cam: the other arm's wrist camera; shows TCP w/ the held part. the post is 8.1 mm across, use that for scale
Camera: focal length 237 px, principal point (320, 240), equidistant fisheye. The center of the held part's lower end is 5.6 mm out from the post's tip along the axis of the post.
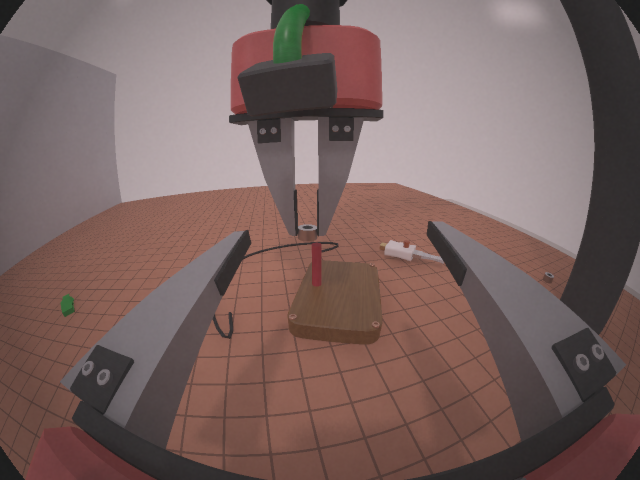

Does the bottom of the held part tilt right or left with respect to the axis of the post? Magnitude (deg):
Left, 2°

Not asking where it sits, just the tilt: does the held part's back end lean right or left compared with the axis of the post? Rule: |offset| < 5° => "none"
none

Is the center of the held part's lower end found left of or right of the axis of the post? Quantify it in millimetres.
Left, 7 mm
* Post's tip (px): (316, 244)
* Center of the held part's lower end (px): (307, 238)
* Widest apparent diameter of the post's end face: 10 px
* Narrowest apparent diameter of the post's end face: 4 px
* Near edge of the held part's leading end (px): (307, 241)
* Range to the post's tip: 19.1 cm
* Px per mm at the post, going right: 1.2
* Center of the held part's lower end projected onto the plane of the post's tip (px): (307, 244)
